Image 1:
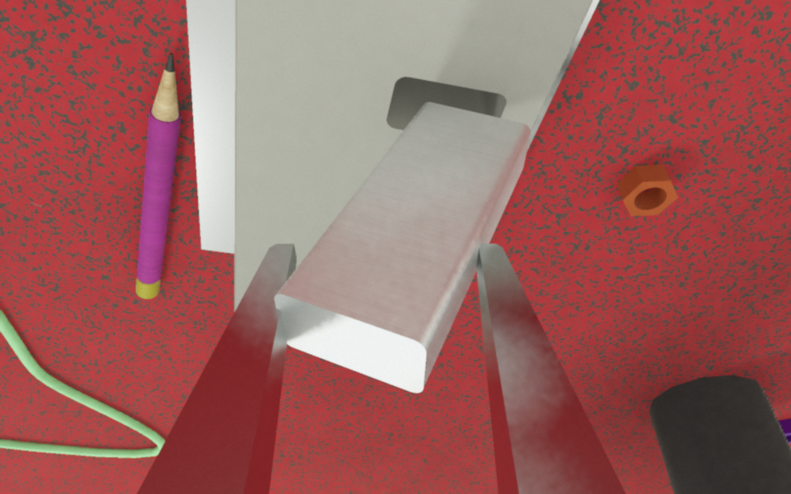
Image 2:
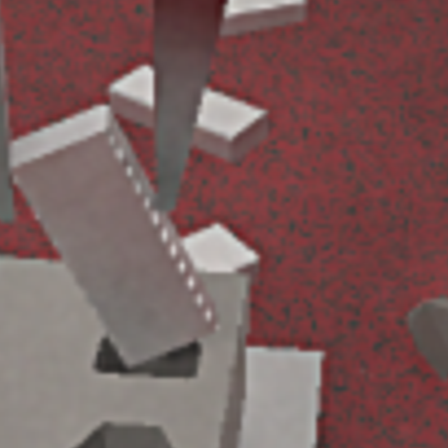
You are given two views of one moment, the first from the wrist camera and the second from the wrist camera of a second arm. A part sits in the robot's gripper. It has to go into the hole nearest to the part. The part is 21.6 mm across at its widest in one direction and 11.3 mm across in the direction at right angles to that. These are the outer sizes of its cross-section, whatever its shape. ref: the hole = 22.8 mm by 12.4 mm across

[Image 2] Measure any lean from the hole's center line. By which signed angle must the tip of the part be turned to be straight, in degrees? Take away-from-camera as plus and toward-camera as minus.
+4°

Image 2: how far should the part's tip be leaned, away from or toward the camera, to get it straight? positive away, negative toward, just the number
+4°

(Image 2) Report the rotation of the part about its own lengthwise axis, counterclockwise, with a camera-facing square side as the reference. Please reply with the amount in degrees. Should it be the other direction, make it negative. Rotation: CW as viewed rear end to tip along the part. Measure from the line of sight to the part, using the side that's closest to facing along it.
-15

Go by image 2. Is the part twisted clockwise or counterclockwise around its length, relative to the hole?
counterclockwise

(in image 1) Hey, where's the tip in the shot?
(472, 137)

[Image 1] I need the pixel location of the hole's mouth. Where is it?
(445, 111)

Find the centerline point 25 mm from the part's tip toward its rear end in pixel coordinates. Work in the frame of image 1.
(427, 213)

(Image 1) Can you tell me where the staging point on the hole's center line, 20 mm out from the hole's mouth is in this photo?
(452, 177)

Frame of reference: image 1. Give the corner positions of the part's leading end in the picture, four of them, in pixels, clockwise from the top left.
(422, 100), (532, 125), (521, 174), (419, 149)

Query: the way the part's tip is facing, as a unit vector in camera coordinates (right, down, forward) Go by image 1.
[0.39, -0.63, 0.67]

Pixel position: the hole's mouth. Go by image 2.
(148, 356)

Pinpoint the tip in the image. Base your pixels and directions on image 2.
(170, 334)

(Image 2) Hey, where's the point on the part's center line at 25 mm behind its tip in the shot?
(121, 247)

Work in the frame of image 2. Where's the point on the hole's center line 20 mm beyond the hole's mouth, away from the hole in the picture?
(146, 285)

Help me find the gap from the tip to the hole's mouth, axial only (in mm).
7 mm

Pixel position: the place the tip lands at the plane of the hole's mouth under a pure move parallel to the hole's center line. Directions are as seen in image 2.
(171, 358)

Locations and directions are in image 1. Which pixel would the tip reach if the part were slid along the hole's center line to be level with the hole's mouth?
(469, 116)
